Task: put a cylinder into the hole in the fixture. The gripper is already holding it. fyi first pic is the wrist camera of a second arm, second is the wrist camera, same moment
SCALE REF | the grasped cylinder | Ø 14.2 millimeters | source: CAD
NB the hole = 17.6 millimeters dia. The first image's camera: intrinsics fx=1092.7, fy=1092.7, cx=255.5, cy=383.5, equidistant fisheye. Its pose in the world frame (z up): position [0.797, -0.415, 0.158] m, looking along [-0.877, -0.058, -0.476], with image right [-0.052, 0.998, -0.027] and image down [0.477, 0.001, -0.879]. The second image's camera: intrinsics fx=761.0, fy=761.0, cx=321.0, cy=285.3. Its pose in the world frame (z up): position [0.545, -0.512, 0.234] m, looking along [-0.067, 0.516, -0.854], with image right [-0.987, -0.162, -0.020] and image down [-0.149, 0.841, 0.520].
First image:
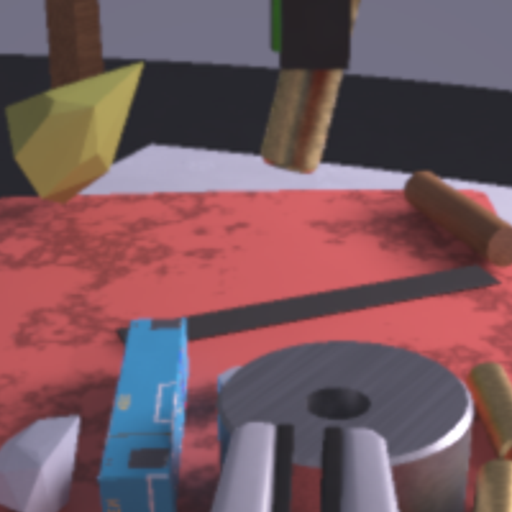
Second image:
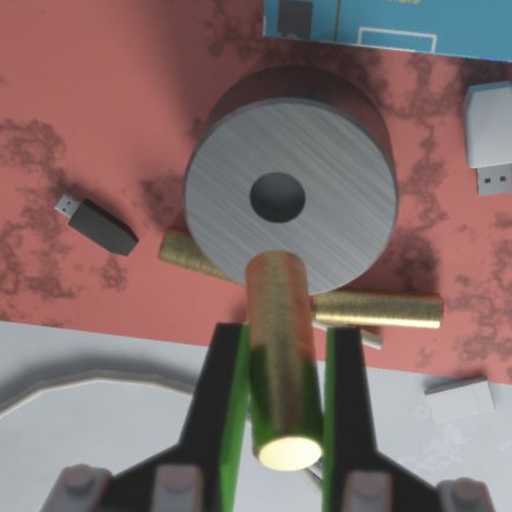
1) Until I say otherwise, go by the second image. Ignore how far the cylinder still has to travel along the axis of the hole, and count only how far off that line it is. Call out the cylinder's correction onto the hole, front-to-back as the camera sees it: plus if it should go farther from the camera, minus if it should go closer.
+12.3 mm
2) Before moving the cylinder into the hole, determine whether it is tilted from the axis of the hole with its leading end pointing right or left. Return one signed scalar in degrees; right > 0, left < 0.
-9
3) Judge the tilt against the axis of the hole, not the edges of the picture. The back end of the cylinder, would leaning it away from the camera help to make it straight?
No
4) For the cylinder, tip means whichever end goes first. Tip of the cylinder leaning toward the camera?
Yes
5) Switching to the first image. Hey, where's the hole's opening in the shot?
[337, 403]
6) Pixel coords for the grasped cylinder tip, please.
[287, 167]
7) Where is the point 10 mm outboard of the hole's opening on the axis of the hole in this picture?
[337, 369]
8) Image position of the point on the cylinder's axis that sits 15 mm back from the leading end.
[302, 107]
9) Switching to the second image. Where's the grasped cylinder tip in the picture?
[275, 267]
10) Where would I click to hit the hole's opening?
[277, 198]
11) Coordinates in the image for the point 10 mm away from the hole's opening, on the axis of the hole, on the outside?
[275, 212]
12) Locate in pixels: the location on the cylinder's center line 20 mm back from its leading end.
[280, 334]
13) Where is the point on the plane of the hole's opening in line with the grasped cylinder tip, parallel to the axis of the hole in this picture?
[290, 163]
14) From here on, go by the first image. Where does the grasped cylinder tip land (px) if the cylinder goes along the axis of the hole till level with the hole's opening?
[291, 398]
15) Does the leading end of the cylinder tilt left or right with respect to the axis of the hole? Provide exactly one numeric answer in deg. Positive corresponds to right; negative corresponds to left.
-15
